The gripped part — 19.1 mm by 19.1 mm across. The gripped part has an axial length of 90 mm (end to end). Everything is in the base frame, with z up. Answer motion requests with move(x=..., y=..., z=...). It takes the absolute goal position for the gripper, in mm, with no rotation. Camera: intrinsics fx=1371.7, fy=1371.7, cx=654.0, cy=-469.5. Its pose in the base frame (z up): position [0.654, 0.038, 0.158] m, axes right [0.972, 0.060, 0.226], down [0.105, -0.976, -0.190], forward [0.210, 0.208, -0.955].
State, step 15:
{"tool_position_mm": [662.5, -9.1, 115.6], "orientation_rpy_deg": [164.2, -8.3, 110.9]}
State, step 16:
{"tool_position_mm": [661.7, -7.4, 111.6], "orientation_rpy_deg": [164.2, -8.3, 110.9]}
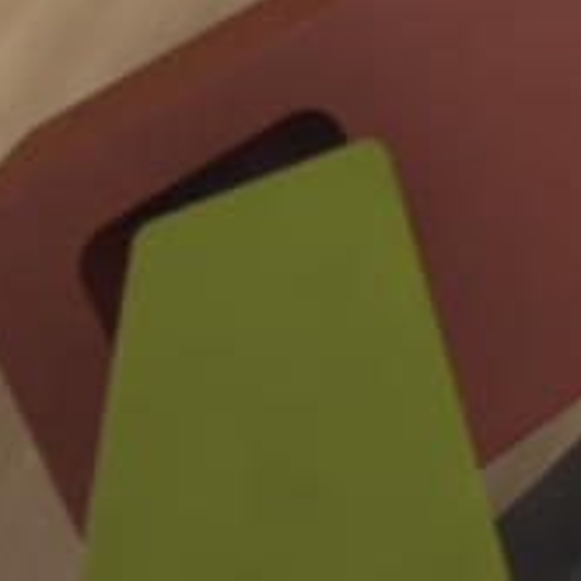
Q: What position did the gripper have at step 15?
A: [662.5, -9.1, 115.6]

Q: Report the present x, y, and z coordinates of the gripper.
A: [661.7, -7.4, 111.6]

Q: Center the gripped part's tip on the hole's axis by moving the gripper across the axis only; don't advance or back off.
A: move(x=659.4, y=-8.8, z=111.6)
